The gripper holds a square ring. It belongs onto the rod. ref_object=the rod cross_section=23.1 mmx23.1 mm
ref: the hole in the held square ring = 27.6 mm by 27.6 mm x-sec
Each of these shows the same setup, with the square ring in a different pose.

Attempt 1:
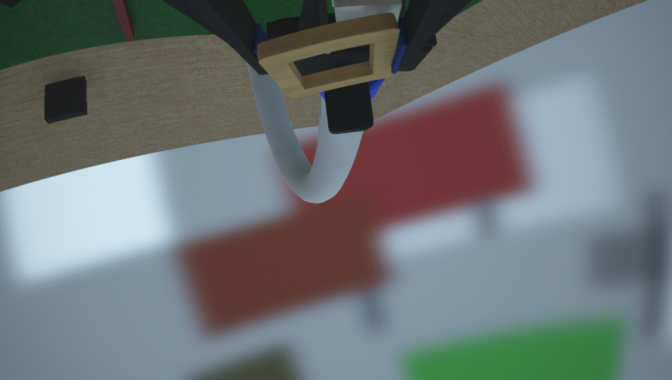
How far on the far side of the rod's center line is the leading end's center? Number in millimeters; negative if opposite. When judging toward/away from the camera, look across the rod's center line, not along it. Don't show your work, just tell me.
-2
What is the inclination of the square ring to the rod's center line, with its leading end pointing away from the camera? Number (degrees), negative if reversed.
0
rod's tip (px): [367, 21]
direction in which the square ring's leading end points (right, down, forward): [-0.21, -0.98, 0.01]

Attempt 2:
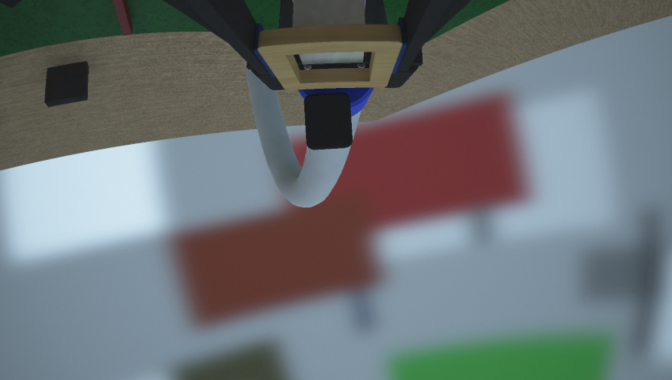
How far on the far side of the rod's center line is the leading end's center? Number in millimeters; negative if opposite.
2
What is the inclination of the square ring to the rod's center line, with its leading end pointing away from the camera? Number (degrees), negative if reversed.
0
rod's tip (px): [330, 50]
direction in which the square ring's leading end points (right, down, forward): [-0.02, -1.00, -0.01]

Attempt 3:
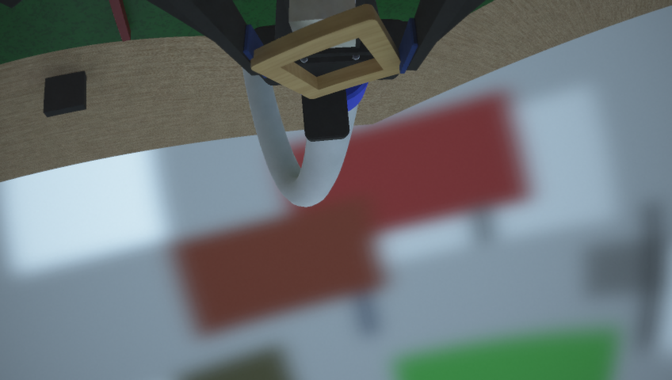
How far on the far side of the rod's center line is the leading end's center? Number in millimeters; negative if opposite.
-3
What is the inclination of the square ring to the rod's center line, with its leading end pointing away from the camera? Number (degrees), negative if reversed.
3
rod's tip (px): [325, 34]
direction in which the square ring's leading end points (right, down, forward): [-0.16, -0.99, 0.06]

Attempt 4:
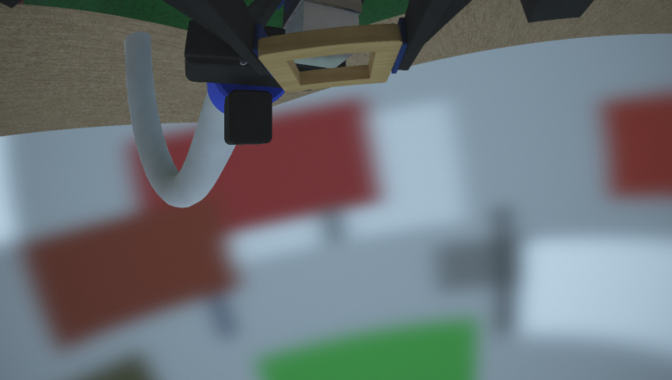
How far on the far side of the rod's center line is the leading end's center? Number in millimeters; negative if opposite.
-12
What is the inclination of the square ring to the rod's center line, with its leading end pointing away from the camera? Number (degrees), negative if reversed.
-2
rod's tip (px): [320, 55]
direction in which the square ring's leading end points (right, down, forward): [-0.10, -0.99, -0.04]

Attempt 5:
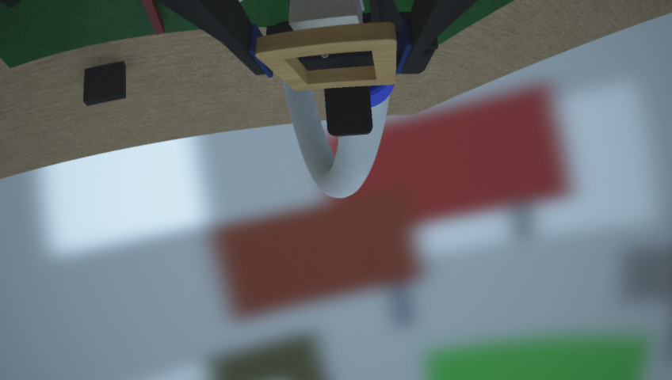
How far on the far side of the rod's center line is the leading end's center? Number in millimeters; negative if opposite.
0
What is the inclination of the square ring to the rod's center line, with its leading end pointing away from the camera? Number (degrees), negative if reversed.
0
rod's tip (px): [329, 33]
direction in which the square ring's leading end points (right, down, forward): [-0.02, -1.00, -0.03]

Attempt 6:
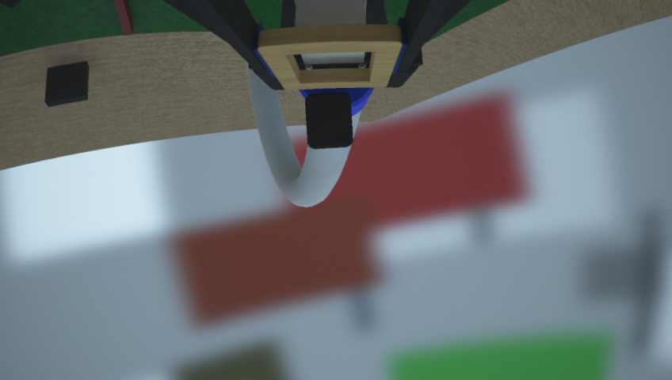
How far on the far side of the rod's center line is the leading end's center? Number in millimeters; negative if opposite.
0
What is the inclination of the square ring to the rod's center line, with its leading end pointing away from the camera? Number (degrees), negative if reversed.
0
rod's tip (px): [332, 50]
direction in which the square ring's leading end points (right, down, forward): [-0.01, -1.00, -0.01]

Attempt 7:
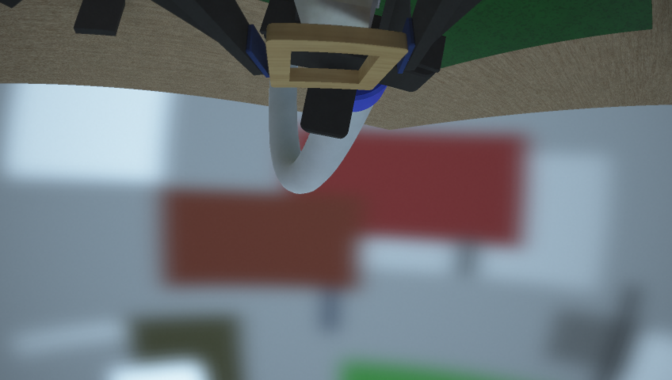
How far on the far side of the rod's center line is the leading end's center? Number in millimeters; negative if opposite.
13
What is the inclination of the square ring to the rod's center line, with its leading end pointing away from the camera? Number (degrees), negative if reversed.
3
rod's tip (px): [333, 20]
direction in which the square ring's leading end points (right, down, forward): [-0.01, -1.00, -0.01]

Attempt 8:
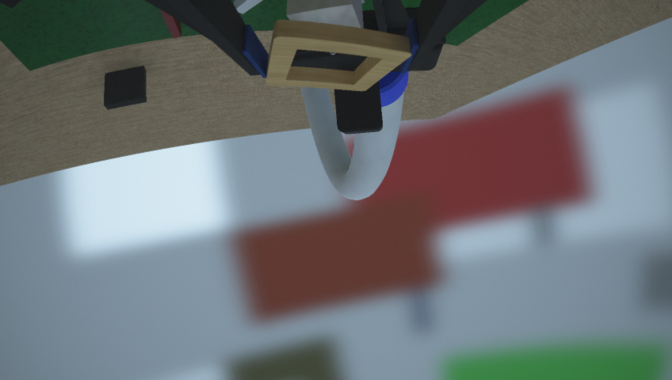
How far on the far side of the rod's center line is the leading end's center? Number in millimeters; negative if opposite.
0
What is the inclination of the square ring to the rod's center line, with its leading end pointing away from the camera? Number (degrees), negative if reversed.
0
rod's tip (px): [327, 25]
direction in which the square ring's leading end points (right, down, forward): [-0.01, -1.00, -0.01]
